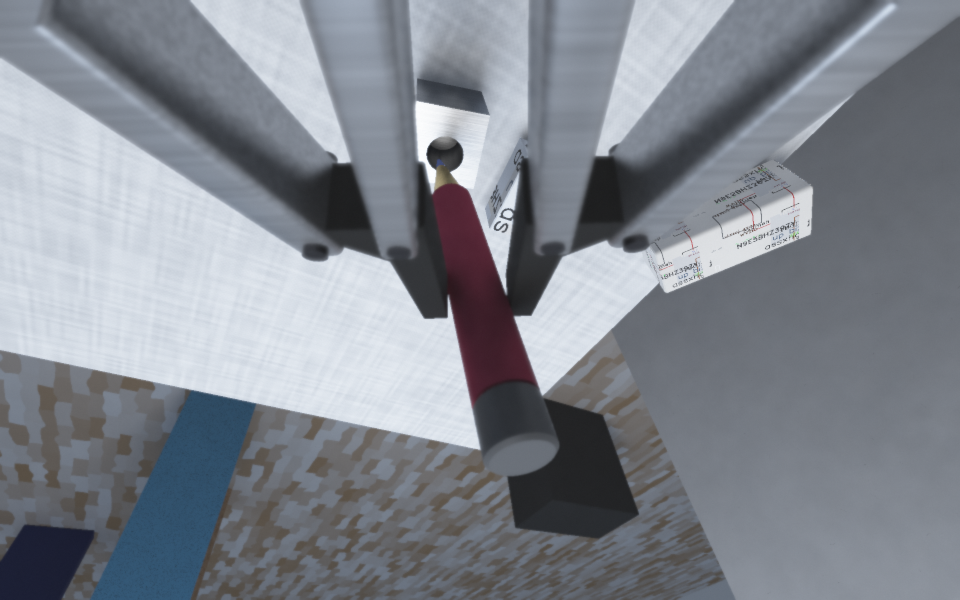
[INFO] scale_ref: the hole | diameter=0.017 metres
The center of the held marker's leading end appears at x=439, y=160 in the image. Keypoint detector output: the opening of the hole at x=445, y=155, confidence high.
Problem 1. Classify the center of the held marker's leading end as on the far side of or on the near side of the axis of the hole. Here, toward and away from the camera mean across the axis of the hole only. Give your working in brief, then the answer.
Leading end at x=439, y=160, hole at x=445, y=155
Gap along the axis ≈ 2.2 mm
Pushed straight in, it lands at x=438, y=158
Its miss has a component of 3.3 px to the far side
Scale that way ≈ 2.15 px/mm
Offset = 3.3 / 2.15 = 1.5 mm
=> Far side
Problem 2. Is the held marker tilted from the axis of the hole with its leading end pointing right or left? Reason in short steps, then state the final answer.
Leading end at x=439, y=160
50 mm back along its center line: x=455, y=219
If it were straight, that would be at x=443, y=218
The difference has a component of 12.0 px right
At about 2.75 px/mm, that's 12.0 / 2.75 = 4.4 mm
Its tail end leans asin(4.4 / 50) = 5° that way, so its leading end points left
=> Left
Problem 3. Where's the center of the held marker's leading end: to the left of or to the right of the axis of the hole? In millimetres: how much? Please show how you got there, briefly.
Leading end at x=439, y=160, hole at x=445, y=155
Gap along the axis ≈ 2.2 mm
Pushed straight in, it lands at x=438, y=158
Its miss has a component of 6.5 px left
Scale that way ≈ 2.22 px/mm
Offset = 6.5 / 2.22 = 2.9 mm
=> Left, 2.9 mm
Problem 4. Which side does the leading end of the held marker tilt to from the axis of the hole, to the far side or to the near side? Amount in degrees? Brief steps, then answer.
Leading end at x=439, y=160
50 mm back along its center line: x=455, y=219
If it were straight, that would be at x=443, y=218
The difference has a component of 2.1 px to the far side
At about 2.4 px/mm, that's 2.1 / 2.4 = 0.9 mm
Its tail end leans asin(0.9 / 50) = 1° that way, so its leading end points to the near side
=> Near side, 1°
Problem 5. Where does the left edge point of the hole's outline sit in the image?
x=426, y=156
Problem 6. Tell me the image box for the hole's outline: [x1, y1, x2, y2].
[426, 136, 463, 172]
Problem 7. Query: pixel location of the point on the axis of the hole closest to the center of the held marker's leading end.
x=445, y=157
